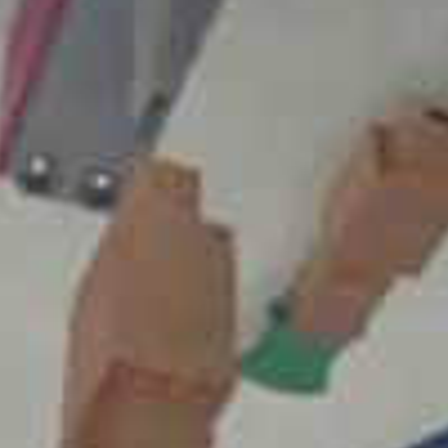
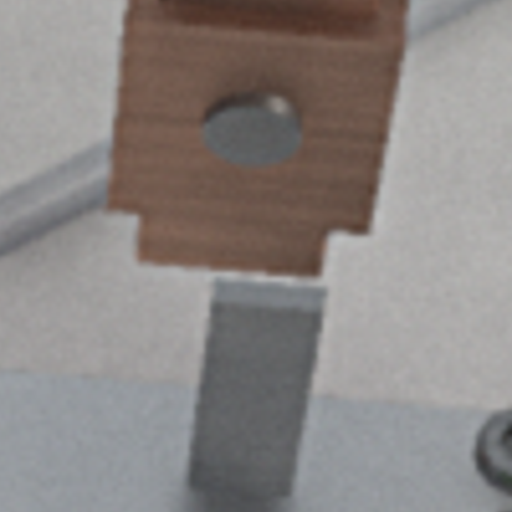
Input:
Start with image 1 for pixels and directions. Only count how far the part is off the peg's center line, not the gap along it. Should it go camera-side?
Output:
Yes.
